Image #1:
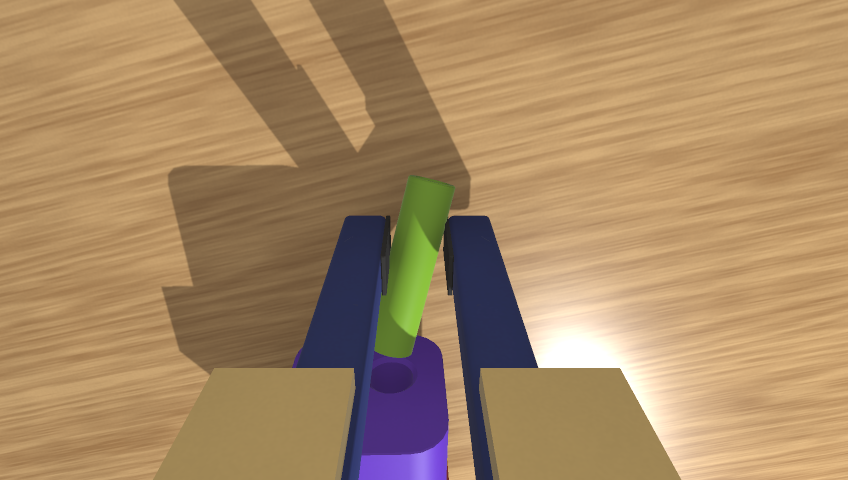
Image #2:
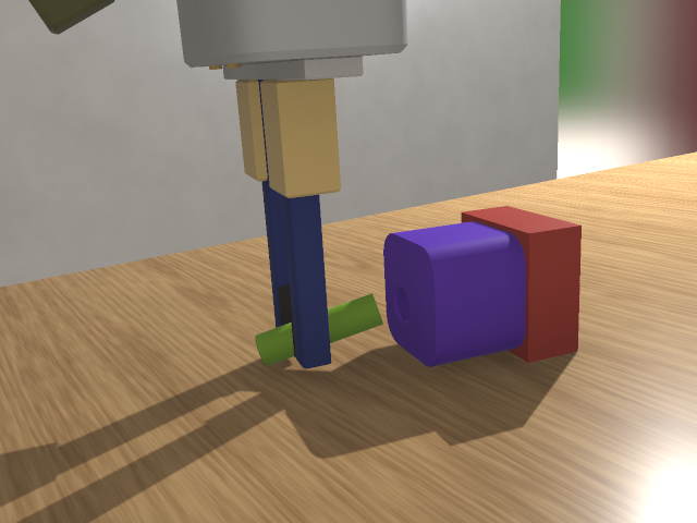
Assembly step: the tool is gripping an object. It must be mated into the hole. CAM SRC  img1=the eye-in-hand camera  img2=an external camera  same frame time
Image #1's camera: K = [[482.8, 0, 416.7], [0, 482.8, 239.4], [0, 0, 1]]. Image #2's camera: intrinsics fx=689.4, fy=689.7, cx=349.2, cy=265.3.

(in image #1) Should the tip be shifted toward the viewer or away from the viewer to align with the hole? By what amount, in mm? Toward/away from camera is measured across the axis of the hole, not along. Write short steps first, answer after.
Image #1: tip at (390, 346), hole at (390, 373)
Image #2: tip at (377, 308), hole at (401, 304)
Let g be the gap along the axis, d the offset away from image #1's camera, and s the offset to the right in image #1
s ≈ 0.0 mm
In image #1 it looks 7.9 mm out along the axis: 0.74 g + 0.67 d = 7.9
In image #2 it looks 0.0 mm across the axis (down is positive): 0.95 d - 0.3 s = 0.0
Solving: g = 10.7 mm, d = 0.0 mm
=> 0.0 mm
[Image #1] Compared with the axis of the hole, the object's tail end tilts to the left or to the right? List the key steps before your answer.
Tip at (390, 346)
50 mm back along its center line: (430, 186)
If it were straight, that would be at (385, 192)
The difference has a component of 48.2 px to the right
At about 3.7 px/mm, that's 48.2 / 3.7 = 13.0 mm
Its tail end leans asin(13.0 / 50) = 15° that way, so its tip points to the left
=> Right
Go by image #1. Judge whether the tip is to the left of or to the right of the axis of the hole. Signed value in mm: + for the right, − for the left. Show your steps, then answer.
Tip at (390, 346), hole at (390, 373)
Gap along the axis ≈ 10.7 mm
Pushed straight in, it lands at (390, 373)
Its miss has a component of 0.0 px to the right
Scale that way ≈ 3.21 px/mm
Offset = 0.0 / 3.21 = 0.0 mm
=> 0.0
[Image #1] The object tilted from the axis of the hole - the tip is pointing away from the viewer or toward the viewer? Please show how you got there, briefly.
If it were straight, the object would be seen about 51° from end-on
It's seen about 67° from end-on
Its tail end leans 67 - 51 = 16° away from the viewer, so its tip points toward the viewer
=> Toward
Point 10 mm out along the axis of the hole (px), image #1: (390, 348)
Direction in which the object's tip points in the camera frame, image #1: [-0.24, 0.95, 0.18]
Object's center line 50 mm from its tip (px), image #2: (264, 349)
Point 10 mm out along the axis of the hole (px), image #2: (379, 308)
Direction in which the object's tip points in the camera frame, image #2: [0.94, -0.34, 0.01]
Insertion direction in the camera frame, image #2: [0.93, -0.15, 0.33]
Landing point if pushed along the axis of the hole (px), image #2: (401, 304)
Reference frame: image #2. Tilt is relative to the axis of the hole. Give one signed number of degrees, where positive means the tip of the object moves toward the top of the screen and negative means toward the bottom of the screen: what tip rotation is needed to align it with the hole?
-9
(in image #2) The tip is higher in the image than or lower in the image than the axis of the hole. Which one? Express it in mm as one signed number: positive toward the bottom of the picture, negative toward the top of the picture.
0.0
